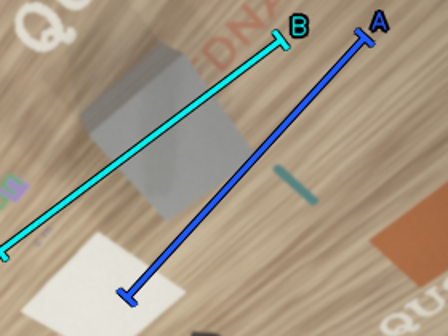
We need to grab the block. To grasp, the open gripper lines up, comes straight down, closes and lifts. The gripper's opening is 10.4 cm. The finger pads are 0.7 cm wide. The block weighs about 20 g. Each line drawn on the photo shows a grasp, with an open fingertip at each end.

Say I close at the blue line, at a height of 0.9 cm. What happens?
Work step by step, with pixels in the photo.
Open fingertips: (126, 297) and (364, 37)
Way in: clear.
Between the pads: nothing. They close 0.3 cm to the side of it.
Answer: The fingers miss it, and close on air.
